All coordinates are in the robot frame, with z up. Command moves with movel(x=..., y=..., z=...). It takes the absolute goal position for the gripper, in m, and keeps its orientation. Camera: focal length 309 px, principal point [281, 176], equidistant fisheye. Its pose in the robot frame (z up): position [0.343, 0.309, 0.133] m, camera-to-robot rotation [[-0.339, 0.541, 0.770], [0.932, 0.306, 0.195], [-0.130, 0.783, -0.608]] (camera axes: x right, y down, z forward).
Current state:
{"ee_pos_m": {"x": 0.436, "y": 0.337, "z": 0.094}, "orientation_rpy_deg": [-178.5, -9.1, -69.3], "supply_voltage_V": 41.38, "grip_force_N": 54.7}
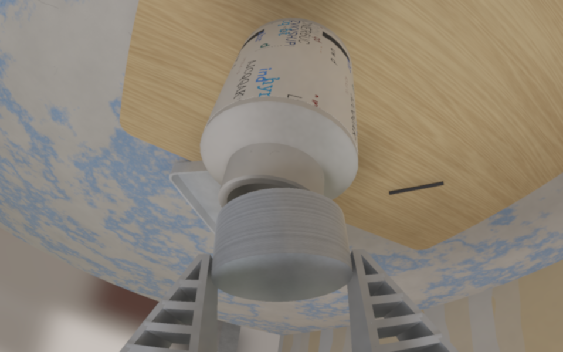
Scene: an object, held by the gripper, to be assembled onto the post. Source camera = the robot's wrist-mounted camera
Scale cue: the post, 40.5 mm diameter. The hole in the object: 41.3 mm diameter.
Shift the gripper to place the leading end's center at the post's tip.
movel(x=0.441, y=0.333, z=0.086)

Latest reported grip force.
54.7 N
